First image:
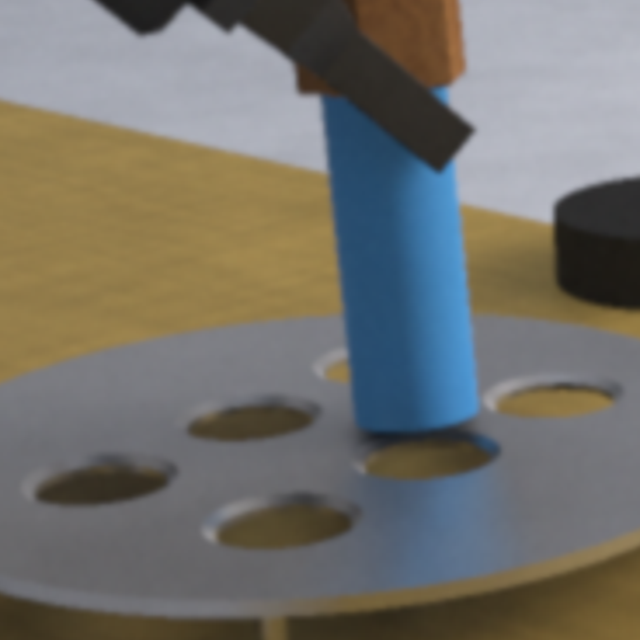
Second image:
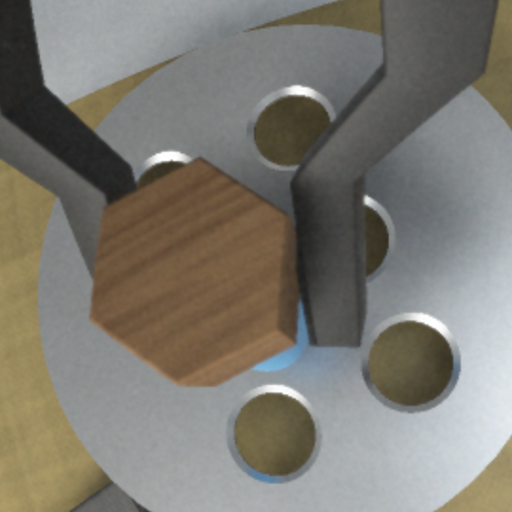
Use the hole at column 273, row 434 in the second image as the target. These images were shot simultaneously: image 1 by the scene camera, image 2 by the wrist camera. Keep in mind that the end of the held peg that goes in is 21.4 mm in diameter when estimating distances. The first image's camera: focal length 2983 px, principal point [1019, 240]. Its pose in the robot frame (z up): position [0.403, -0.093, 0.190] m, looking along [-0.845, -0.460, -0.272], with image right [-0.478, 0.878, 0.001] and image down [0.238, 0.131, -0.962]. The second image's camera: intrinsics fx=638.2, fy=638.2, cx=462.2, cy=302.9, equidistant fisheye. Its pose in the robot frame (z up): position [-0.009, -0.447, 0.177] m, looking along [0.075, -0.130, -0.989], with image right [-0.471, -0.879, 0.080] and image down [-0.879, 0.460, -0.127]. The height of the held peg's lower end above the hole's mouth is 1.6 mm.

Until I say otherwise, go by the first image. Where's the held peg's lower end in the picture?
[416, 415]
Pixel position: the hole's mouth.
[554, 395]
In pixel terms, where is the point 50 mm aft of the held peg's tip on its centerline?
[388, 133]
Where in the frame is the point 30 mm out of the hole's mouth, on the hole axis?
[547, 234]
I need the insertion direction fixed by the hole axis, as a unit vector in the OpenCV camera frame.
[0.00, 0.96, 0.27]
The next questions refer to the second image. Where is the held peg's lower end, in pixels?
[268, 328]
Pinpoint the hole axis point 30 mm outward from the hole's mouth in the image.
[242, 445]
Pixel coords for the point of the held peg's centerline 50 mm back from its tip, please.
[230, 301]
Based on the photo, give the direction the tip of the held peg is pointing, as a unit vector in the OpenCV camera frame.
[-0.17, 0.14, 0.98]
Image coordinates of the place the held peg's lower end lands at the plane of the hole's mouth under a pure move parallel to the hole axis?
[269, 329]
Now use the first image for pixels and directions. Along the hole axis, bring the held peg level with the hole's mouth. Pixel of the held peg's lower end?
[417, 424]
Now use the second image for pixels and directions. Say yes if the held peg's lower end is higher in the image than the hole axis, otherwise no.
yes
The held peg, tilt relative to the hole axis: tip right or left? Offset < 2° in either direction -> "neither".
left
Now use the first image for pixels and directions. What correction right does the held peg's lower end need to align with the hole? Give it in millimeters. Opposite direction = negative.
24.1
